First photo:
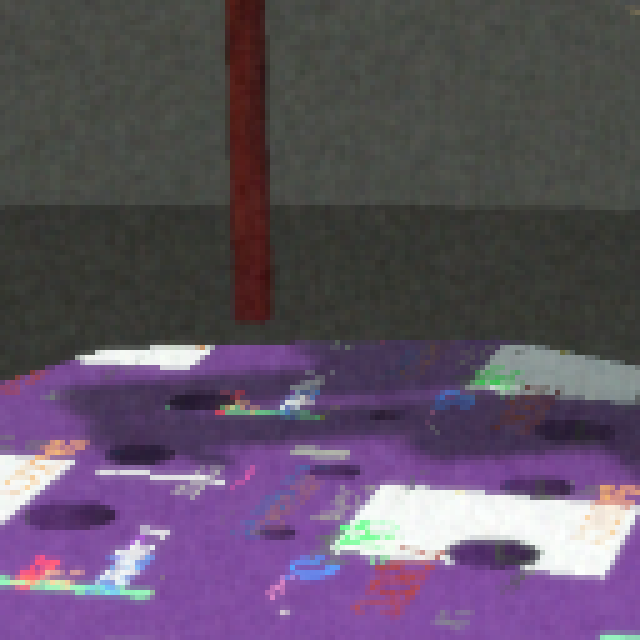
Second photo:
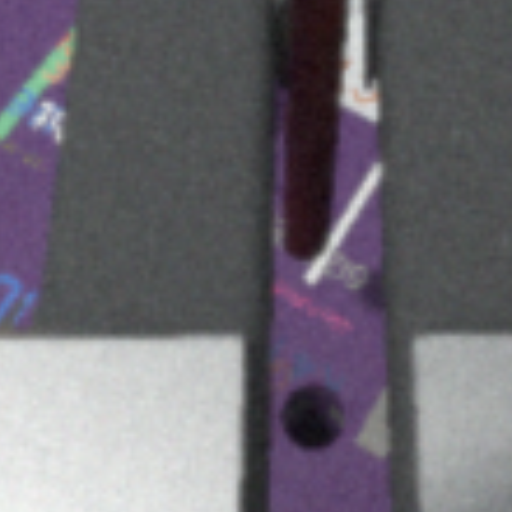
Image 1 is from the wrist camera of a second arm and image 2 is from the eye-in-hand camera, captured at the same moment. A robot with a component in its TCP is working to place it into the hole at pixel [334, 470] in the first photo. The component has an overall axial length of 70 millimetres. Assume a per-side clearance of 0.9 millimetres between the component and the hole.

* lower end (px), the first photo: (253,318)
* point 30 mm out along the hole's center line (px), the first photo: (337,237)
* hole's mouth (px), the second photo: (313,416)
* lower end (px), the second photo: (305,237)
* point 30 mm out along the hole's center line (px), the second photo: (309,309)
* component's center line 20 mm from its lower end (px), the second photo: (311,139)
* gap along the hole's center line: 20.5 mm
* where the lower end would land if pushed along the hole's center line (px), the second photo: (308,314)
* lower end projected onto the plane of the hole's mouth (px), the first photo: (253,478)
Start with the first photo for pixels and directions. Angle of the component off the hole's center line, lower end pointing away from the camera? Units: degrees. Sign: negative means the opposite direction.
-2
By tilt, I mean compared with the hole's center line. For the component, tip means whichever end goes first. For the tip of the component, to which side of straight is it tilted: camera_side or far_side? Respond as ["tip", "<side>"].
["tip", "camera_side"]
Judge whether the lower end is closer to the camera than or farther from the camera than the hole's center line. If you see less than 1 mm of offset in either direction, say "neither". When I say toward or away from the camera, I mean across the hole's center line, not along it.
closer
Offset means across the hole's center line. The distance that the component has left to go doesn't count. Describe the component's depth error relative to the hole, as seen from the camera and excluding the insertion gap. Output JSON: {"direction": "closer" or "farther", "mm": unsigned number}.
{"direction": "closer", "mm": 3.3}
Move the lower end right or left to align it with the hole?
right
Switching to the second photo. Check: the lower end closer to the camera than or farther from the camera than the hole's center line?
farther
